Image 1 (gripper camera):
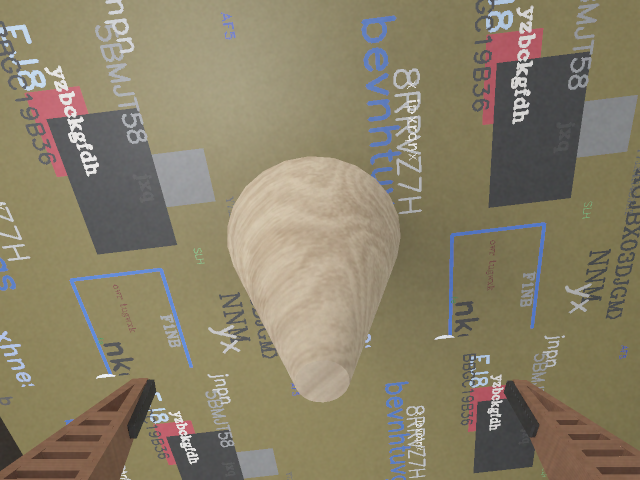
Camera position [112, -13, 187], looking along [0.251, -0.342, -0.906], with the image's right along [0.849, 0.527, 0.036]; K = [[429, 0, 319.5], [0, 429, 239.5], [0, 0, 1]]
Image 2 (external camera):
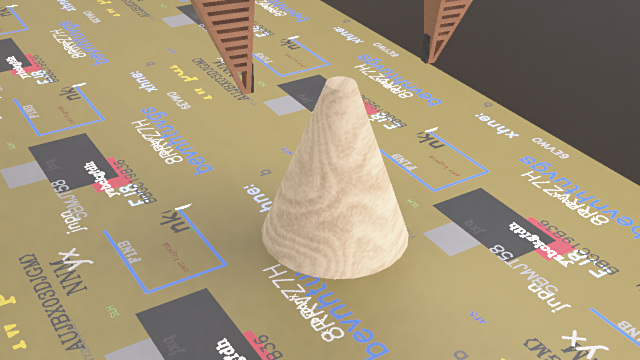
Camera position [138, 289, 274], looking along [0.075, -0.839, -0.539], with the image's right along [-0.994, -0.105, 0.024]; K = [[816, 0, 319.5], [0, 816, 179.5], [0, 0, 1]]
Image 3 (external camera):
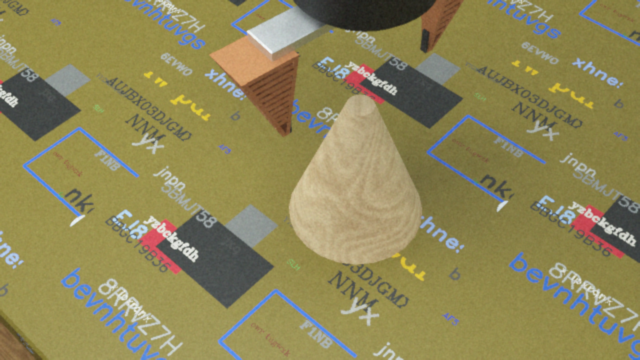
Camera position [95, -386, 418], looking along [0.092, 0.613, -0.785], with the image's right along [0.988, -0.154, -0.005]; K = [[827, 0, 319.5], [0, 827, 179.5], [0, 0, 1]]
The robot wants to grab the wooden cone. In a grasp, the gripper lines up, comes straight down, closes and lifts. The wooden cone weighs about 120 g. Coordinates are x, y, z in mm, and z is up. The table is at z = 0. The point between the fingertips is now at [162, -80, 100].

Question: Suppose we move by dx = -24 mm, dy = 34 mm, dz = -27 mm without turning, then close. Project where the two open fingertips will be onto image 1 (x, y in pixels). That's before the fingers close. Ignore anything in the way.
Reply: [151, 197] and [482, 205]

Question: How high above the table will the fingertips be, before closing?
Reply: 73 mm

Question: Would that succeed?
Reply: No

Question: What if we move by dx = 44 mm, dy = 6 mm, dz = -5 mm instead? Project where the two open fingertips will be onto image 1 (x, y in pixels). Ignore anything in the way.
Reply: [312, 415] and [619, 415]

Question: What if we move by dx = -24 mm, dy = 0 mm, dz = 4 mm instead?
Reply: [57, 359] and [441, 361]
